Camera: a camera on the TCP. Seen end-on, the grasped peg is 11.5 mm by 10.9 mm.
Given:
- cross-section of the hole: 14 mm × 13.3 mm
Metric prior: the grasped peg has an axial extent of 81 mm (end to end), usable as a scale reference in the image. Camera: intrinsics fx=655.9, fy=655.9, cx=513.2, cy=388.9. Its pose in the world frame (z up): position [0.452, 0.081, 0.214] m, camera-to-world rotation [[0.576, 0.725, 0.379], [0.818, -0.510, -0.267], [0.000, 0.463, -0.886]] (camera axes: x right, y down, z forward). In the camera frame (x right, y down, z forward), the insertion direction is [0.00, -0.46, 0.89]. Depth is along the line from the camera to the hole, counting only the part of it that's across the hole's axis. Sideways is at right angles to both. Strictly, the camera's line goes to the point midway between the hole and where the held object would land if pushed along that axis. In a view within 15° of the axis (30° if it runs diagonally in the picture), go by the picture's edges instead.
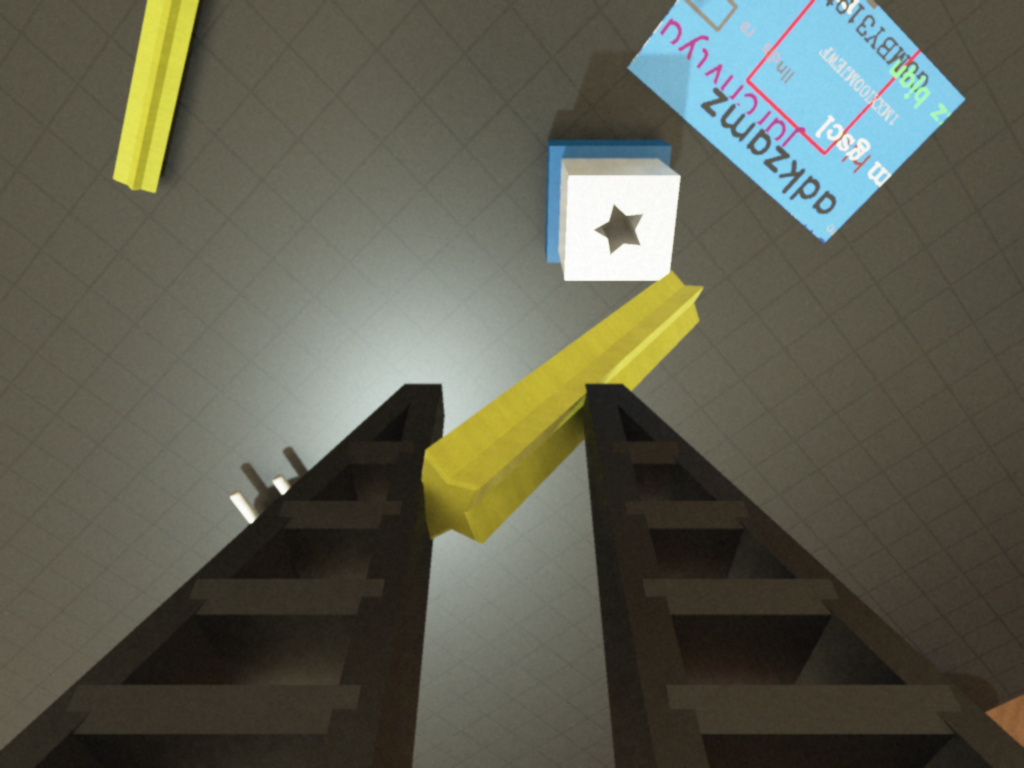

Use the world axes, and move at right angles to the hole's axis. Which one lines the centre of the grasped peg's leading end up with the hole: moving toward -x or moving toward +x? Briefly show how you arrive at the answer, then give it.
Move to the right ≈ -2.8 mm, along [0.01, 1.00, 0.00]
Move further from the camera ≈ -4.6 mm, along [1.00, -0.01, 0.00]
x: -2.8 × 0.01 + -4.6 × 1.0 = -4.6 mm
Final answer: -x
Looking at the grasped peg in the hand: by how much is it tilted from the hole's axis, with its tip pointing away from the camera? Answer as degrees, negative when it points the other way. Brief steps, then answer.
Tip at (678, 299)
50 mm back along its center line: (569, 392)
If it were straight, that would be at (761, 427)
The difference has a component of 99.3 px nearer to the camera
At about 6.32 px/mm, that's 99.3 / 6.32 = 15.7 mm
Its rear end leans asin(15.7 / 50) = 18° that way, so its tip points further from the camera
Final answer: +18
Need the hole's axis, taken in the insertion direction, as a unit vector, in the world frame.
[0.00, 0.00, -1.00]
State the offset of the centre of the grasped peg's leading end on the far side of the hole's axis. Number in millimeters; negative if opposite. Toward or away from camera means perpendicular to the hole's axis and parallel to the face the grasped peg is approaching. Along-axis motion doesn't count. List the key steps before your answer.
Tip at (678, 299), hole at (620, 229)
Gap along the axis ≈ 47.3 mm
Pushed straight in, it lands at (638, 238)
Its miss has a component of 16.8 px further from the camera
Scale that way ≈ 3.65 px/mm
Offset = 16.8 / 3.65 = 4.6 mm
Final answer: +4.6
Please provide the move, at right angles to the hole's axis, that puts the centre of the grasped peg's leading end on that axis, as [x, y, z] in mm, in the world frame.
[-4.6, -2.8, 0.0]
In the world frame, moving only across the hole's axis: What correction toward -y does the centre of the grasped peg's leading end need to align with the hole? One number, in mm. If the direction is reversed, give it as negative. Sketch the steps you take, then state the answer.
Move to the right ≈ -2.8 mm, along [0.01, 1.00, 0.00]
Move further from the camera ≈ -4.6 mm, along [1.00, -0.01, 0.00]
y: -2.8 × 1.0 + -4.6 × -0.01 = -2.8 mm
Final answer: +2.8
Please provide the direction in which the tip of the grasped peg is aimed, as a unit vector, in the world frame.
[0.32, 0.39, -0.86]
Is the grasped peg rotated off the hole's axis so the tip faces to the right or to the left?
right
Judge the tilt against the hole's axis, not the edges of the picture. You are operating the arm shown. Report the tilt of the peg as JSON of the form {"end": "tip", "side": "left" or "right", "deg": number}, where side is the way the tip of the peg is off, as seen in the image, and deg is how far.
{"end": "tip", "side": "right", "deg": 23}
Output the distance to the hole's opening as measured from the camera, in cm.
18.0 cm
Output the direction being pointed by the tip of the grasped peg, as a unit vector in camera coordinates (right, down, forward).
[0.50, -0.37, 0.78]
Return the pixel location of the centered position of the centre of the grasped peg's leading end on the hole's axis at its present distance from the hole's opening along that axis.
(654, 288)
